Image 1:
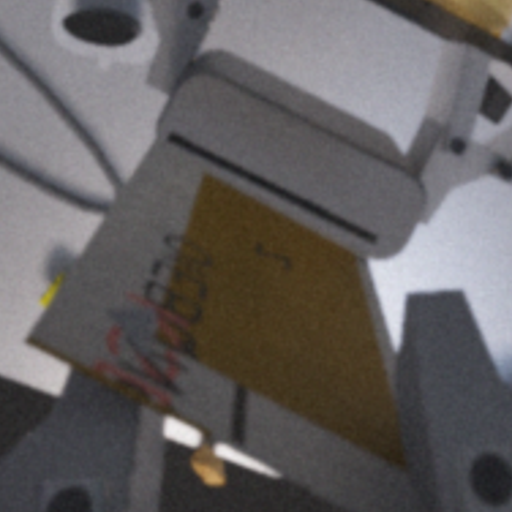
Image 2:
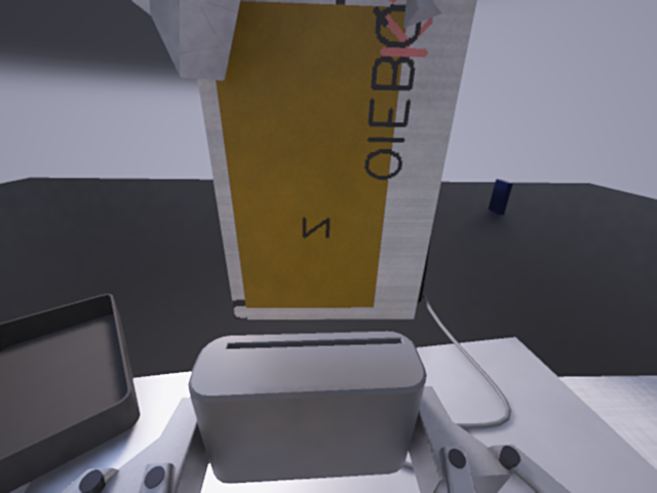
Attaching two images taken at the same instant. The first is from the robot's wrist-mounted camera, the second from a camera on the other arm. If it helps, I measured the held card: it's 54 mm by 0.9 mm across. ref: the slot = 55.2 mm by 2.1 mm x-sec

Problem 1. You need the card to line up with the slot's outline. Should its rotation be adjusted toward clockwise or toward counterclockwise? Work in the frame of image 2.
It should be adjusted toward counterclockwise.
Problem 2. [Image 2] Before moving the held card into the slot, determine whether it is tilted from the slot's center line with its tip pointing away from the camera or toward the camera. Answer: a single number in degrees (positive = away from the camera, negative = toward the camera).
0
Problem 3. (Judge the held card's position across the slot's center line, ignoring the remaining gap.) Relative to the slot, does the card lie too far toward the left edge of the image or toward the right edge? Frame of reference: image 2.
It lies too far toward the right edge.
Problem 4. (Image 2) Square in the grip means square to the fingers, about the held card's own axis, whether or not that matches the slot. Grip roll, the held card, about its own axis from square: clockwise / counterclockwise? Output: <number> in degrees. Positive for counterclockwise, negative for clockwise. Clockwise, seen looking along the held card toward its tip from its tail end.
-31
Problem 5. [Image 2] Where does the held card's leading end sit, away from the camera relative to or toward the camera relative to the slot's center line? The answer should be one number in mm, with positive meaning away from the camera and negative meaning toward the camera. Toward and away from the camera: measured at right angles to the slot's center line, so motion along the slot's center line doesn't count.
+0.7
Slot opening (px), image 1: (273, 187)
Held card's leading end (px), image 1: (260, 197)
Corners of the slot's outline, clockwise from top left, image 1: (171, 131), (377, 235), (372, 243), (167, 139)
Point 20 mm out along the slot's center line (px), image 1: (272, 217)
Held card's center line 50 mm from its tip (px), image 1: (254, 301)
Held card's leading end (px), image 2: (325, 318)
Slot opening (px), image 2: (316, 343)
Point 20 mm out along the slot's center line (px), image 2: (316, 290)
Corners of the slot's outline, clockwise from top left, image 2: (229, 343), (400, 337), (402, 342), (227, 348)
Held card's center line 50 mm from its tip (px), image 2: (329, 145)
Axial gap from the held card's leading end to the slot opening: 9.4 mm
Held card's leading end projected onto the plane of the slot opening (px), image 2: (325, 341)
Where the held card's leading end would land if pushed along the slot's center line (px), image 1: (261, 184)
